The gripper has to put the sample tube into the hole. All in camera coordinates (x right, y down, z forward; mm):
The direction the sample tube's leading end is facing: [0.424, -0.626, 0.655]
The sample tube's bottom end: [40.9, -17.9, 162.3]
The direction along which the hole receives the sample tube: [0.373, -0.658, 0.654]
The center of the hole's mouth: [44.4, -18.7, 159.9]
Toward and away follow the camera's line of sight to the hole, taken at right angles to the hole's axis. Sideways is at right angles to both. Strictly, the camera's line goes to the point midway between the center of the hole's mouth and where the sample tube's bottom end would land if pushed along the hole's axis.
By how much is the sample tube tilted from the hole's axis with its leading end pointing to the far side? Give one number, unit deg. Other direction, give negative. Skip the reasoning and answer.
1

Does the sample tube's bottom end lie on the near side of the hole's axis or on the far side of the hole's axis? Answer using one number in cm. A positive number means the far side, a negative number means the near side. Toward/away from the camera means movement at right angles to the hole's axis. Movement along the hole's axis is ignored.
0.25

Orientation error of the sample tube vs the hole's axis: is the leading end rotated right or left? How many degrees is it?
3 degrees right

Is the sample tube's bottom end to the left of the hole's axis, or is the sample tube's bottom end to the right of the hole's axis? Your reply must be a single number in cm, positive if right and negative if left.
-0.35
